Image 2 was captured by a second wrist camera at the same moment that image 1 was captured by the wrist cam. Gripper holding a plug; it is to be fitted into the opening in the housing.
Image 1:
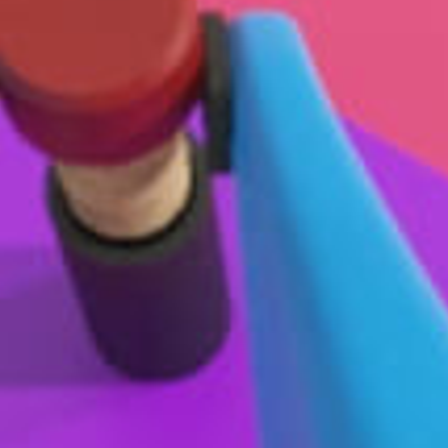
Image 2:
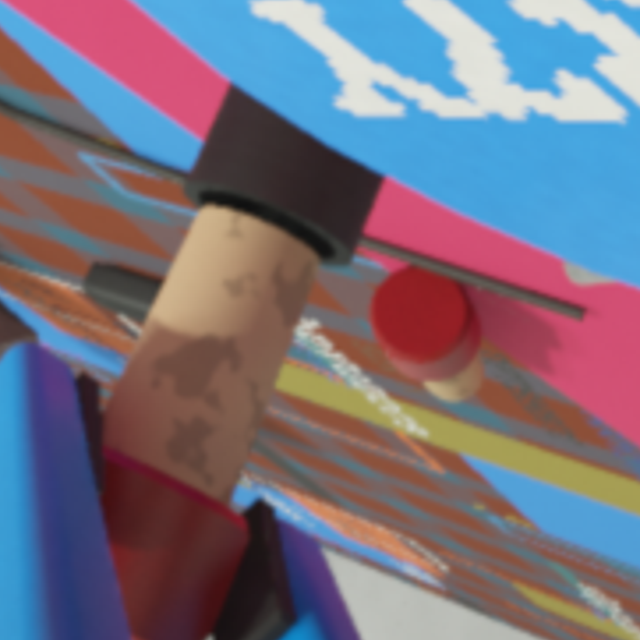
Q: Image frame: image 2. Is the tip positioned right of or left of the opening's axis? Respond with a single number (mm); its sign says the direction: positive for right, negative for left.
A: -0.1
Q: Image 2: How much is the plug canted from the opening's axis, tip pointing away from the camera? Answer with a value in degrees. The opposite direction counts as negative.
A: 0
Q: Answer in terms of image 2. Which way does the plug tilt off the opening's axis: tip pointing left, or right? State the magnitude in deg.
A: 0°
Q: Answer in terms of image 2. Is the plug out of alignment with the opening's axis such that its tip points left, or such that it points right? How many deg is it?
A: 0°
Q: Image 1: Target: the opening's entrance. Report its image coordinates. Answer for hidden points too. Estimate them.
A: (127, 184)
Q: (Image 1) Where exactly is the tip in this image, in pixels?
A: (127, 178)
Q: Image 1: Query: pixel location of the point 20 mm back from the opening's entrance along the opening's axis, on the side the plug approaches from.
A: (104, 91)
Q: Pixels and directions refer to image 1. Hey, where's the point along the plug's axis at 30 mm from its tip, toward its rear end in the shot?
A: (90, 29)
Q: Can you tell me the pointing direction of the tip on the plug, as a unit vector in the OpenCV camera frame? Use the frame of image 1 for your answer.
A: [0.11, 0.55, 0.83]
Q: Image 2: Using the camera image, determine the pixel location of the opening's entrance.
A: (266, 225)
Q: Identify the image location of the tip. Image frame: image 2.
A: (259, 238)
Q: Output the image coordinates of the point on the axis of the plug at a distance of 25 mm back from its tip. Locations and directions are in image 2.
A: (139, 519)
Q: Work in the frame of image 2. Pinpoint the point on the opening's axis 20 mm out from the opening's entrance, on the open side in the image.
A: (171, 446)
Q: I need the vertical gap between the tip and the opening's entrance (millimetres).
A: 1.3 mm
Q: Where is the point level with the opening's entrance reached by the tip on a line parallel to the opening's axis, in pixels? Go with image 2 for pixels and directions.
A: (265, 224)
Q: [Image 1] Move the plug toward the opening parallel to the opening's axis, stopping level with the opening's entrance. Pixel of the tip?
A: (128, 183)
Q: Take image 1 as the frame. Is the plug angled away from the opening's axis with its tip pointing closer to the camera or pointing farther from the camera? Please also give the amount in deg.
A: 0°
